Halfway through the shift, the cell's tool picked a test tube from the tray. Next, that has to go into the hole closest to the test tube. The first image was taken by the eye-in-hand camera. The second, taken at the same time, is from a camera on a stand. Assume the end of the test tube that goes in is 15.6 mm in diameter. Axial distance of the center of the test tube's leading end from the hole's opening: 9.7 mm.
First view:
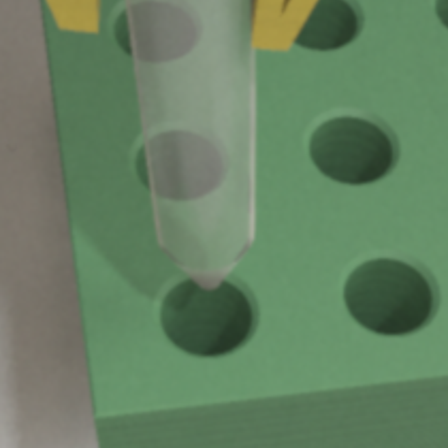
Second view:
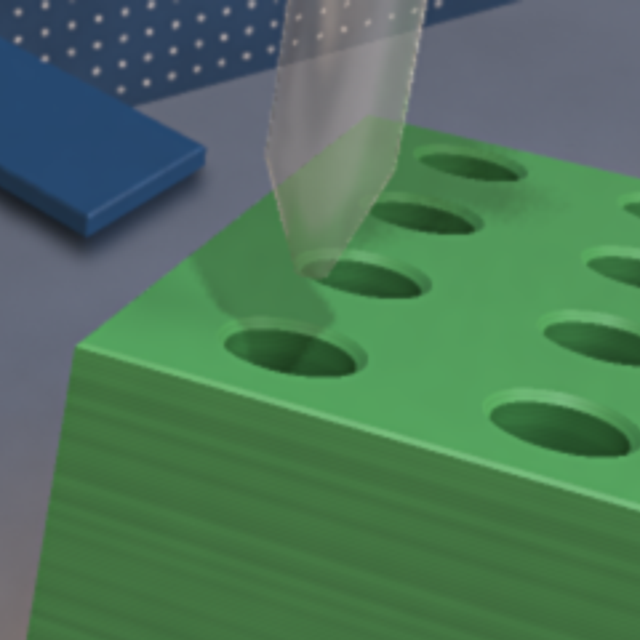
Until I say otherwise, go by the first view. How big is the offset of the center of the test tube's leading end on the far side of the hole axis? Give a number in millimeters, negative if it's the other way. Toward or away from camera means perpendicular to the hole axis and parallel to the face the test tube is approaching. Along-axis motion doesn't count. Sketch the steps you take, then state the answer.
The first view: tip at (208, 280), hole at (206, 311)
The second view: tip at (311, 273), hole at (292, 346)
Let g be the gap along the axis, d the offset away from the first view's camera, and s the offset to the right in the first view
s ≈ 0.2 mm
In the first view it looks 5.4 mm out along the axis: 0.54 g + 0.84 d = 5.4
In the second view it looks 9.1 mm out along the axis: 0.94 g + 0.32 d - 0.14 s = 9.1
Solving: g = 9.6 mm, d = 0.2 mm
So: +0.2
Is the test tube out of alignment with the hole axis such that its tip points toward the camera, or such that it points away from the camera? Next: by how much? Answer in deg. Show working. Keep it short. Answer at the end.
Tip at (208, 280)
50 mm back along its center line: (194, 55)
If it were straight, that would be at (218, 56)
The difference has a component of 0.3 px toward the camera
At about 5.97 px/mm, that's 0.3 / 5.97 = 0.1 mm
Its rear end leans asin(0.1 / 50) = 0° that way
So: 0°
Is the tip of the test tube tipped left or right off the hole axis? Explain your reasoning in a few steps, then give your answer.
Tip at (208, 280)
50 mm back along its center line: (194, 55)
If it were straight, that would be at (218, 56)
The difference has a component of 23.7 px left
At about 7.85 px/mm, that's 23.7 / 7.85 = 3.0 mm
Its rear end leans asin(3.0 / 50) = 3° that way, so its tip points right
So: Right
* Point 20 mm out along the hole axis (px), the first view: (209, 244)
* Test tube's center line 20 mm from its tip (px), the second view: (338, 111)
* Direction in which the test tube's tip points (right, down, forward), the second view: [-0.06, 0.87, 0.49]
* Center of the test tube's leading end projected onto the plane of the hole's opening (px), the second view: (294, 346)
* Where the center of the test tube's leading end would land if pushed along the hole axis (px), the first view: (207, 310)
